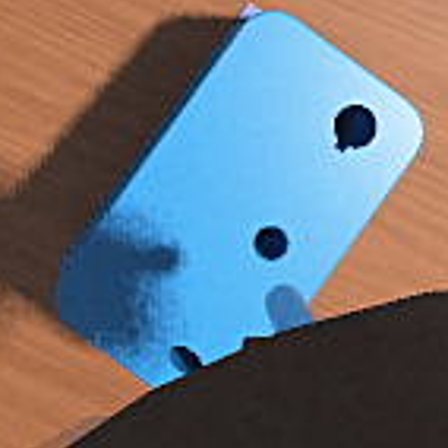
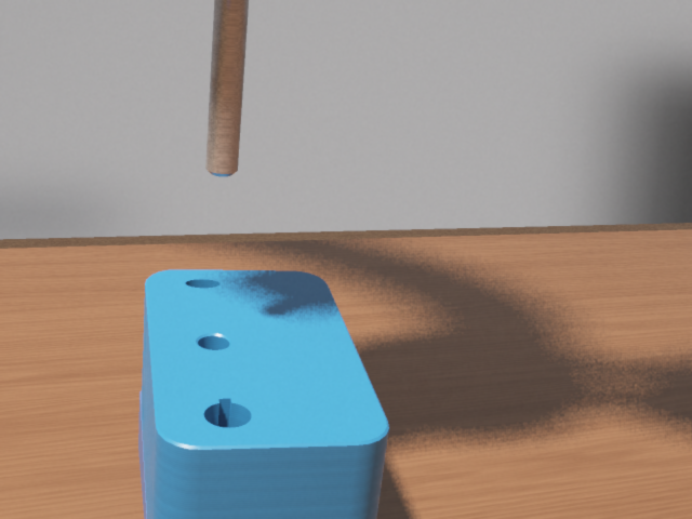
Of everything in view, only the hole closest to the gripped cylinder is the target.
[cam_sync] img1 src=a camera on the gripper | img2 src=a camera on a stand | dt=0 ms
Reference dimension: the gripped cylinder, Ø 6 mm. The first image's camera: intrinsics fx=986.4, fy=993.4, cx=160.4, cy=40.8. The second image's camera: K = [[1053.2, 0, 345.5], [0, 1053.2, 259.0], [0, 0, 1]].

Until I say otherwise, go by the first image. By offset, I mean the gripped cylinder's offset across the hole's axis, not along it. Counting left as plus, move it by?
-1.7 mm
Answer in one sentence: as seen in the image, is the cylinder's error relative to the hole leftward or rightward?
Its error is leftward.
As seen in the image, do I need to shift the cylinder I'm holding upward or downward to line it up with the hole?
upward
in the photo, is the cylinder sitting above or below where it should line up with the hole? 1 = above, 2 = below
2
